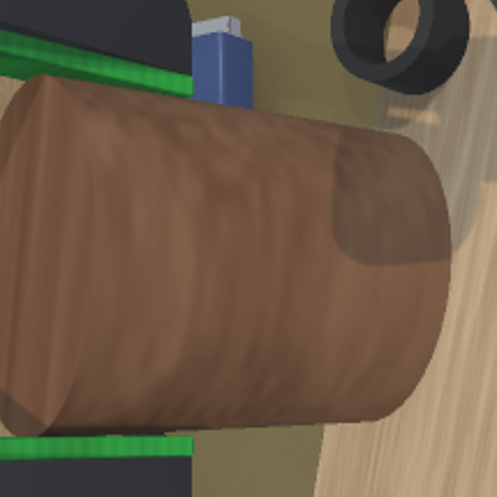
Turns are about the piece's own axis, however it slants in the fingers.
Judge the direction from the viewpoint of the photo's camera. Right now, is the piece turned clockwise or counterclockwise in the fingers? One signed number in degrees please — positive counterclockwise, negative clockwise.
-17
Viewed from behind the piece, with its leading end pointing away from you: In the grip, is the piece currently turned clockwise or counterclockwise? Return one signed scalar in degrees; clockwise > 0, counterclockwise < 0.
17
